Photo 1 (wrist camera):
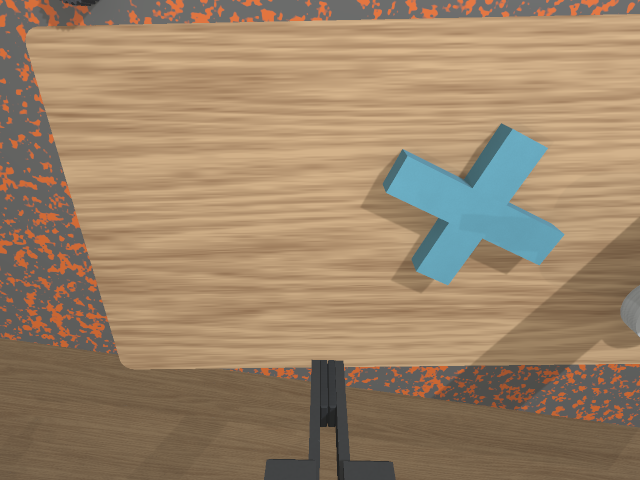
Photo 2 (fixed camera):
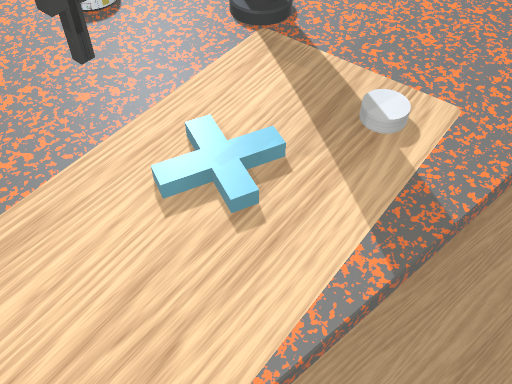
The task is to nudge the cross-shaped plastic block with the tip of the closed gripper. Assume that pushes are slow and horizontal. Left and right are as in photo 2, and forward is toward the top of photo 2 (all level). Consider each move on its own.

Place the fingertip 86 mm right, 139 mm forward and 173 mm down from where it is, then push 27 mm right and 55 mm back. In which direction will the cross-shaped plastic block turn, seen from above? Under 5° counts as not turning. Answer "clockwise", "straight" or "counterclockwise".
clockwise

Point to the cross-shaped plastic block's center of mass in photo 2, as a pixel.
(220, 160)

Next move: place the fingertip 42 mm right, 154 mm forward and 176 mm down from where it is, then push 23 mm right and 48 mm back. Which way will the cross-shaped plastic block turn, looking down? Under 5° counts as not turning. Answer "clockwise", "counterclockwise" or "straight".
straight

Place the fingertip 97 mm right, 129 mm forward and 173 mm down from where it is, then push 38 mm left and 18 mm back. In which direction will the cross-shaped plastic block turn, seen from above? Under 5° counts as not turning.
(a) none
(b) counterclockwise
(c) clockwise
b

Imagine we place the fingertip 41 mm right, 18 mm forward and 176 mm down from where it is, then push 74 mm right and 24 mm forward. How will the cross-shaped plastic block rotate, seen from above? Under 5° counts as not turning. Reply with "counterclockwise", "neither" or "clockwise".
counterclockwise

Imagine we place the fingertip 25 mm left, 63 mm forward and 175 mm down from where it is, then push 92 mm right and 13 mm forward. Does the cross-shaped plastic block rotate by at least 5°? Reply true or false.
true

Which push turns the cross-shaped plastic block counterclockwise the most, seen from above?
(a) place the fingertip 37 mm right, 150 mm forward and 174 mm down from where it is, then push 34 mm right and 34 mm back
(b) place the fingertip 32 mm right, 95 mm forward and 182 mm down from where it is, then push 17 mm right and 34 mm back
(b)

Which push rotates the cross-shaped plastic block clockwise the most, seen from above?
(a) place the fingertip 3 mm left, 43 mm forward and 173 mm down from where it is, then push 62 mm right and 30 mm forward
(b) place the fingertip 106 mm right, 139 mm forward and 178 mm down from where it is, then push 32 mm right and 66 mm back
(b)

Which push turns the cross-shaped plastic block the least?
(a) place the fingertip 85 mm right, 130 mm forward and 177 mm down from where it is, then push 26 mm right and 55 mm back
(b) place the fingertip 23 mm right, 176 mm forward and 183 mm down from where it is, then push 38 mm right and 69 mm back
(b)
